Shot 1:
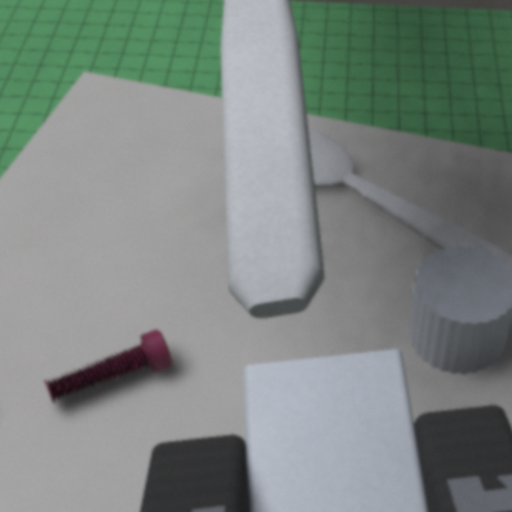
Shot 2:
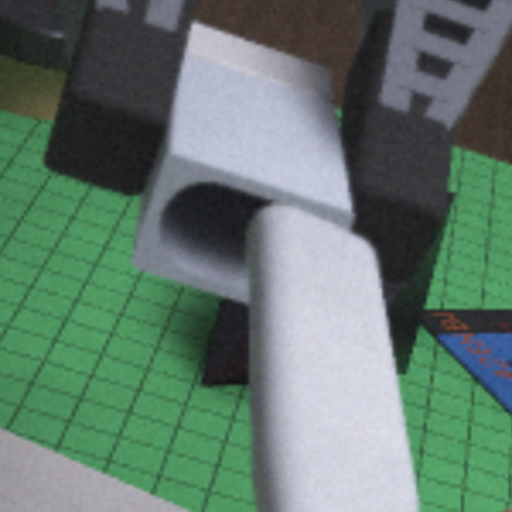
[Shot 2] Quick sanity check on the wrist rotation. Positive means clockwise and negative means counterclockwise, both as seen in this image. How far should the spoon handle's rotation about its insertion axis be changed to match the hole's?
-6.0°
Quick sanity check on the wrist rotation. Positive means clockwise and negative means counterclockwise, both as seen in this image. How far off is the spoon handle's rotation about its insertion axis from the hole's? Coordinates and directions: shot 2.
6.0°
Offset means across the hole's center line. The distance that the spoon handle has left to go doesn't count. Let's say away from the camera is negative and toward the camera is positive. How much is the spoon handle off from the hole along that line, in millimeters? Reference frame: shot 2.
+3.4 mm
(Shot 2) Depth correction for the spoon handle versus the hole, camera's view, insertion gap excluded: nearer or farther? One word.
farther
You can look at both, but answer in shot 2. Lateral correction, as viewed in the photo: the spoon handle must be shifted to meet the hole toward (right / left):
Left
